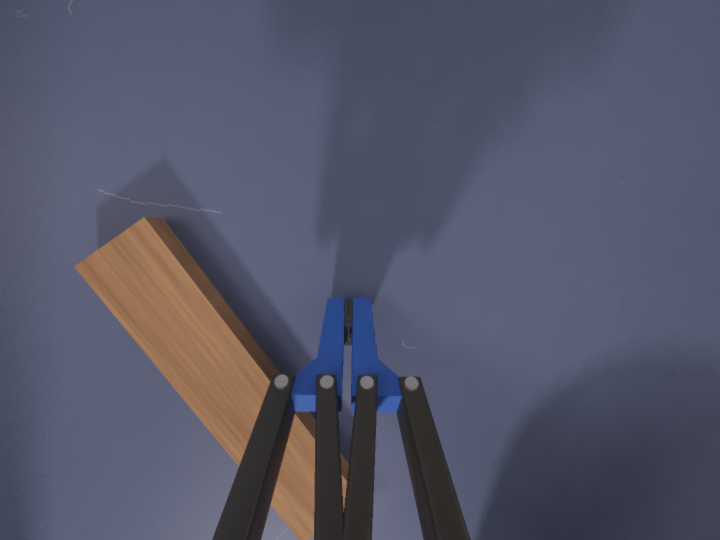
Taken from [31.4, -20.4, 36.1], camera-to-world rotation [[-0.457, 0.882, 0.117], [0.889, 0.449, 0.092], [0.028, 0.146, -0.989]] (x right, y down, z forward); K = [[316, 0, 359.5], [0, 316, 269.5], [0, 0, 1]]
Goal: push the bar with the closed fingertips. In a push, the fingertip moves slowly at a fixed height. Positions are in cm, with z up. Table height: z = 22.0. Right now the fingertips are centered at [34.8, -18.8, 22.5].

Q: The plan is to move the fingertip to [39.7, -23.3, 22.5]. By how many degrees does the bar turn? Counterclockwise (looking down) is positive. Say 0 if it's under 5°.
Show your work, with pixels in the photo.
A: The push goes from [348, 308] to [209, 357].
In the photo, it goes mostly left.
The center of mass is at [235, 387].
The push's line passes above the center of mass.
Pushing left, above the center of mass, turns it counterclockwise.
Answer: 24

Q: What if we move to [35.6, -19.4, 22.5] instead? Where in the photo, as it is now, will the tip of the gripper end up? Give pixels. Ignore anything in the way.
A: [326, 318]

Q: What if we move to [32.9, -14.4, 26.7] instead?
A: [496, 352]
